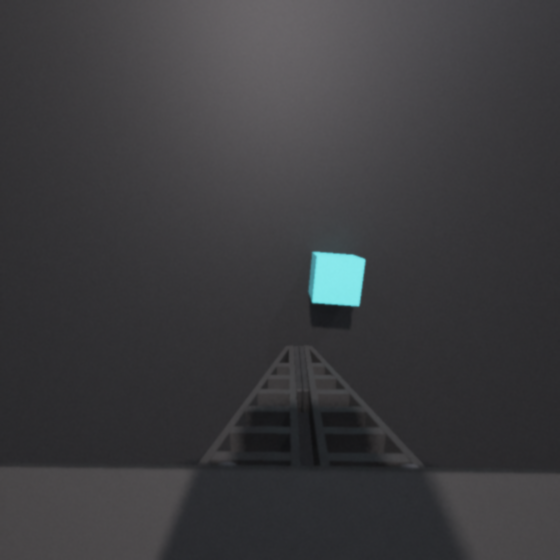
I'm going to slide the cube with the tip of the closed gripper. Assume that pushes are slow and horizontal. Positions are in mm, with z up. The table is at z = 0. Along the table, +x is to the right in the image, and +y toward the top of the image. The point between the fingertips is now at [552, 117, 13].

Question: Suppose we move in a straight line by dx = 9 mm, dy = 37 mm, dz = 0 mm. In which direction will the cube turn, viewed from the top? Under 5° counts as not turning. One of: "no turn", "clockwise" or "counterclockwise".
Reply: clockwise
